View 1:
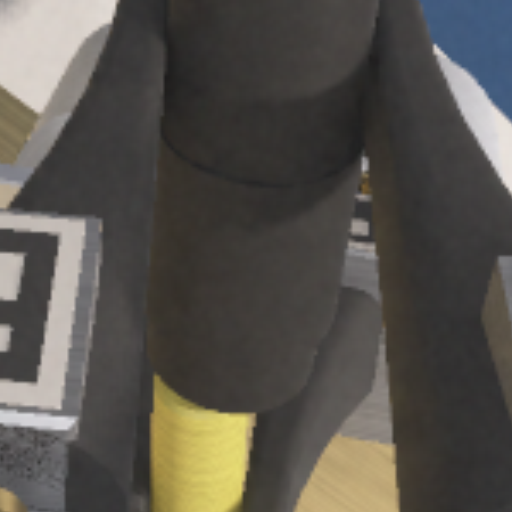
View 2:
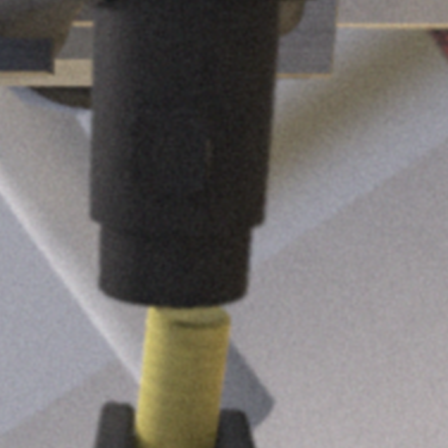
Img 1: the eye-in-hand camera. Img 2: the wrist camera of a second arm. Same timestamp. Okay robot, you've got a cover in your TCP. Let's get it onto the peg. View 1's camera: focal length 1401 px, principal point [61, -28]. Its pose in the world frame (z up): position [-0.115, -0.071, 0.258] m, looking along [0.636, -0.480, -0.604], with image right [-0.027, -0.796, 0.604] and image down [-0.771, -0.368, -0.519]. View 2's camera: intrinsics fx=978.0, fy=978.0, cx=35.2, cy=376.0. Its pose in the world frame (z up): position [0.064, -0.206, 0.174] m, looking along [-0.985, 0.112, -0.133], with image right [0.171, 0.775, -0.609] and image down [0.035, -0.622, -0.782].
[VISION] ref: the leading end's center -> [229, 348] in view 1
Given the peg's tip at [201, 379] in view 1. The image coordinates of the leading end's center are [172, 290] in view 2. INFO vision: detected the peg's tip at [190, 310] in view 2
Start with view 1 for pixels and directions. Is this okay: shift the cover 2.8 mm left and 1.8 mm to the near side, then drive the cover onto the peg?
Not yet. Tilt the cover's rear end 3° left and 4° to the far side, pivoting on its leading end. Then make that move, and guide it straight on.
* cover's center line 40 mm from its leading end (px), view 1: [267, 51]
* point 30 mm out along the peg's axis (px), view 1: [211, 156]
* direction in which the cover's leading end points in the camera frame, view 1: [-0.02, 0.83, 0.55]
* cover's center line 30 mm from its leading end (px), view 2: [185, 28]
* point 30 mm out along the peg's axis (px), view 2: [220, 57]
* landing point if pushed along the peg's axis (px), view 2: [169, 313]
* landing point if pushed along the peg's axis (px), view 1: [228, 368]
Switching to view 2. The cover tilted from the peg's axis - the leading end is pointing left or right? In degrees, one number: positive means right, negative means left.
3
